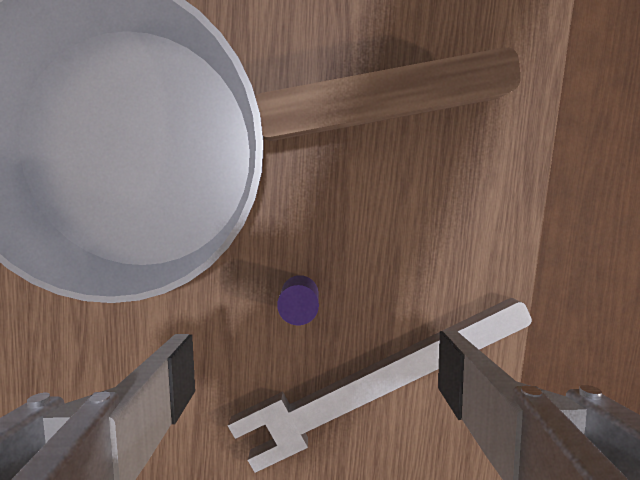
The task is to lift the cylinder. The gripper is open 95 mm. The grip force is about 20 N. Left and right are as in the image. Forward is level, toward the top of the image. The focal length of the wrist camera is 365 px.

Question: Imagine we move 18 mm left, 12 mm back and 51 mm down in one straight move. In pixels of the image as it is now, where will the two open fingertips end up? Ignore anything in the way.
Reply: (192, 340) and (371, 338)

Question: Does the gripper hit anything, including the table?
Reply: No

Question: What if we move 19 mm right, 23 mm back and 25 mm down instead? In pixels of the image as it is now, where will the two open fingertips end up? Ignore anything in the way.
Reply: (256, 385) and (459, 382)

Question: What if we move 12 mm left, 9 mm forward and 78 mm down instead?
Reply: (216, 288) and (375, 286)
